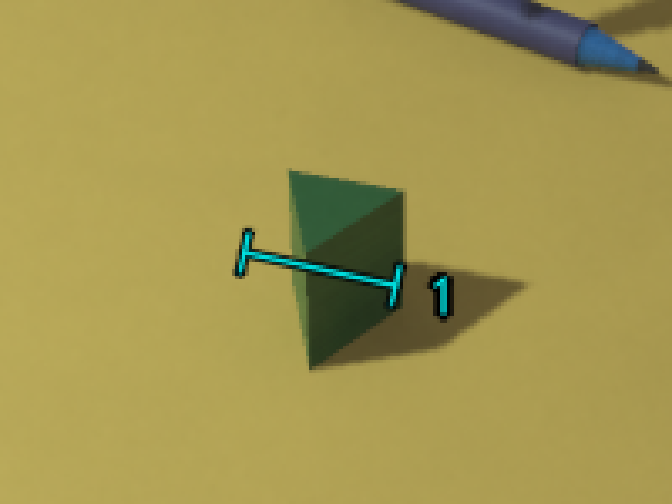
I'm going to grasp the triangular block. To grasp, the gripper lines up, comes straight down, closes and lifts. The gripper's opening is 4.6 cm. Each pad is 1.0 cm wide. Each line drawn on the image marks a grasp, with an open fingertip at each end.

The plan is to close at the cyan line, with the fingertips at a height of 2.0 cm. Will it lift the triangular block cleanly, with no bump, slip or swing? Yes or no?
Yes
